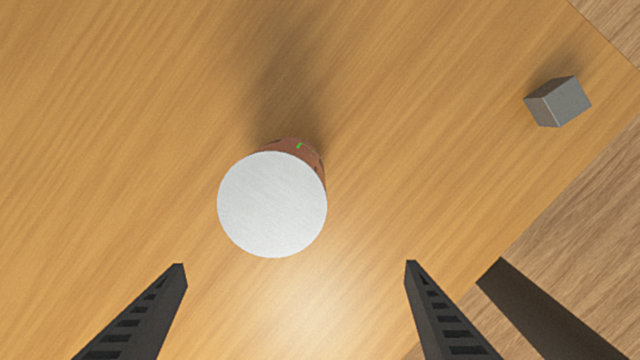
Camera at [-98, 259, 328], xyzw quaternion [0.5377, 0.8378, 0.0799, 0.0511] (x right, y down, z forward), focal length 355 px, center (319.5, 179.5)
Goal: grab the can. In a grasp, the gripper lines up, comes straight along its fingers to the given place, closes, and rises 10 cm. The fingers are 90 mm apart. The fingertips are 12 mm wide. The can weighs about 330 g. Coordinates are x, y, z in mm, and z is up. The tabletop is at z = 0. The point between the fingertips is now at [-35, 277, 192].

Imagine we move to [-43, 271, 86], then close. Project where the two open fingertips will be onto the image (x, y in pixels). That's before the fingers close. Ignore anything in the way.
[238, 193] and [366, 191]

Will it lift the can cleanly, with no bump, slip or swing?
No.
